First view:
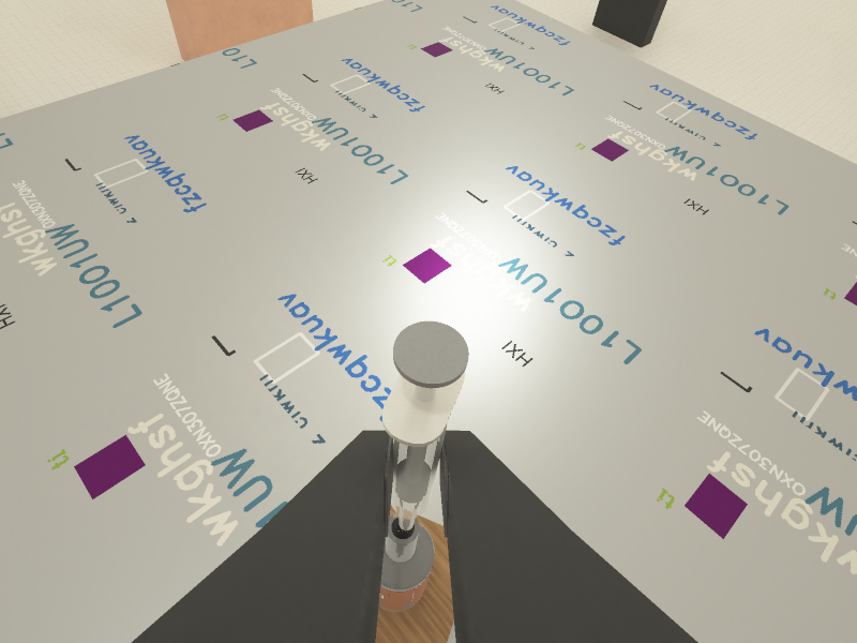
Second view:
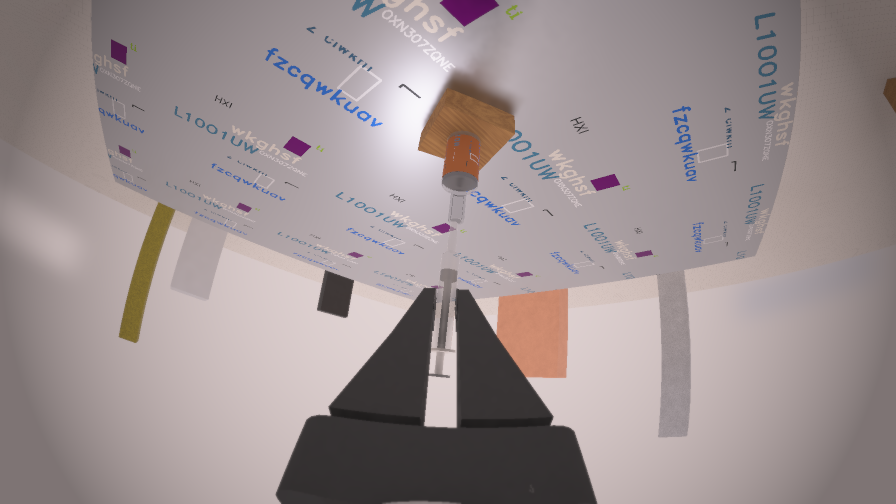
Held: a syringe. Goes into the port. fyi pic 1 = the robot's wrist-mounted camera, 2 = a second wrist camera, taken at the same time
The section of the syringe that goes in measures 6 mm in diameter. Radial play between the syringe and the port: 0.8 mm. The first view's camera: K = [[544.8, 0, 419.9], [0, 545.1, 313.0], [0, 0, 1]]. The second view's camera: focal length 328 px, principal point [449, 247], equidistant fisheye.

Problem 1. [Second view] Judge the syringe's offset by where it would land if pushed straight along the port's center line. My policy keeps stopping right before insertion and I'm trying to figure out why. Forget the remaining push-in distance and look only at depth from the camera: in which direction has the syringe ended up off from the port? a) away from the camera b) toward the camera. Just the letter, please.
a
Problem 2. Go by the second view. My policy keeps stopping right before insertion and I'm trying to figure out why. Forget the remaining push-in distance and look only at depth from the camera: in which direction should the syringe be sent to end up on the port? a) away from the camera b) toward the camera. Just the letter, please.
b
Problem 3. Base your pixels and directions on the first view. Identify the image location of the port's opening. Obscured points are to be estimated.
[402, 527]
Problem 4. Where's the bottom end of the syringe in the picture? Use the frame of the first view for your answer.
[406, 523]
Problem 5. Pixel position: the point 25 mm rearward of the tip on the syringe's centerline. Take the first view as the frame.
[410, 495]
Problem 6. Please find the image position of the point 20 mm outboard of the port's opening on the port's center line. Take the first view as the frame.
[405, 506]
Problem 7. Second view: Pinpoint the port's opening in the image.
[455, 221]
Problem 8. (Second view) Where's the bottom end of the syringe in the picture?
[454, 223]
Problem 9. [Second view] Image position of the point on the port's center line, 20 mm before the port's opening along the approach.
[453, 248]
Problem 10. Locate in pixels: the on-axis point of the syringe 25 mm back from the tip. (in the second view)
[450, 257]
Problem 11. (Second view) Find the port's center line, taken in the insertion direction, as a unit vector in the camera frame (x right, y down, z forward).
[0.10, -0.92, 0.37]
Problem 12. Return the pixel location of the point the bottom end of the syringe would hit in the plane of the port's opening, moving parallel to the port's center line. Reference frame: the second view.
[454, 221]
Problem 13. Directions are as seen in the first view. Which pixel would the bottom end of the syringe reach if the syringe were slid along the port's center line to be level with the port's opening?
[406, 524]
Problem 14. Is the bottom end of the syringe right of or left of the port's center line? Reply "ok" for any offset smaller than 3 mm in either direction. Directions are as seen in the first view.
ok
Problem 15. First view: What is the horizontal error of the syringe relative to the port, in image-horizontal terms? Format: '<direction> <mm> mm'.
right 1 mm
